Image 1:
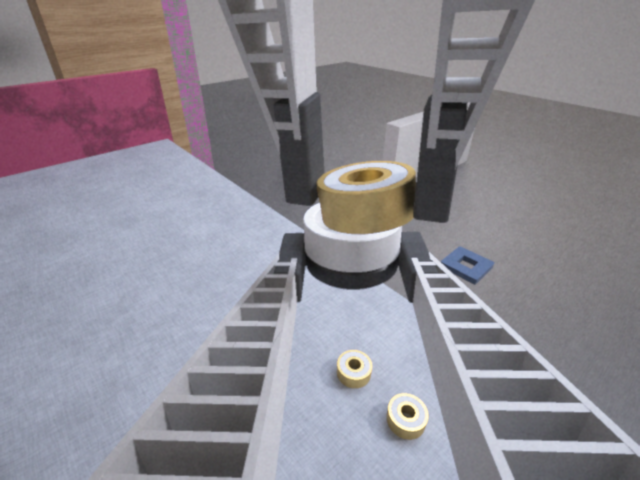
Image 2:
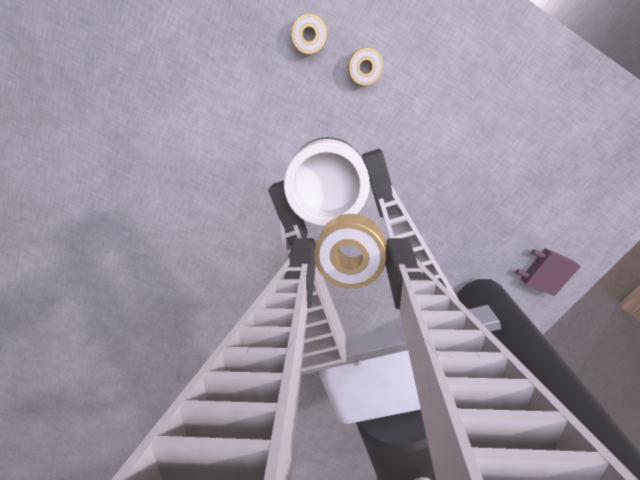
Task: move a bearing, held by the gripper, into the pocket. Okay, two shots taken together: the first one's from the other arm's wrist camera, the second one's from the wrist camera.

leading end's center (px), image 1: (368, 212)
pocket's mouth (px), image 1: (352, 216)
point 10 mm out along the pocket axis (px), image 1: (352, 194)
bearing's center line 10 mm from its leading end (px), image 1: (365, 184)
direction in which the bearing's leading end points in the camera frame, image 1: [0.16, 0.88, 0.44]
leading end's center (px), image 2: (351, 245)
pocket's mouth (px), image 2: (326, 186)
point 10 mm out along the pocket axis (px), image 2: (325, 191)
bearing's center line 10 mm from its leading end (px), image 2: (349, 254)
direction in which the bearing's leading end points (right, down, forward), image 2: [0.19, -0.37, 0.91]
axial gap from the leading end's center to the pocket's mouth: 15 mm
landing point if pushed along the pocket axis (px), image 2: (350, 234)
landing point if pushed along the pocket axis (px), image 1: (366, 250)
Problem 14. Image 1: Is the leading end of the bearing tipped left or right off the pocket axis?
right
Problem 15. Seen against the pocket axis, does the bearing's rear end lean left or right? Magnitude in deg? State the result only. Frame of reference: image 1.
left, 7°
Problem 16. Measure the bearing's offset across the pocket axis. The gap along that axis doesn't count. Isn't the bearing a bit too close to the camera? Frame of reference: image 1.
Yes
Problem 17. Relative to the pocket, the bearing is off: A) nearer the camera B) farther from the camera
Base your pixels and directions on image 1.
A
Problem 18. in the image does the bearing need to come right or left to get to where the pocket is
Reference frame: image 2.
left
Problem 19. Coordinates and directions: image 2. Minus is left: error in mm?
11 mm
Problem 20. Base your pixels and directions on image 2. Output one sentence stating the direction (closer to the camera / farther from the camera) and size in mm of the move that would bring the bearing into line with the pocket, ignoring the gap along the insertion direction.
Move it 25 mm closer to the camera.
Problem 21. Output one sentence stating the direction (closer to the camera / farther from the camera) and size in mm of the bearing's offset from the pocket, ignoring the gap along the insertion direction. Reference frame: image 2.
The bearing is 25 mm farther from the camera.
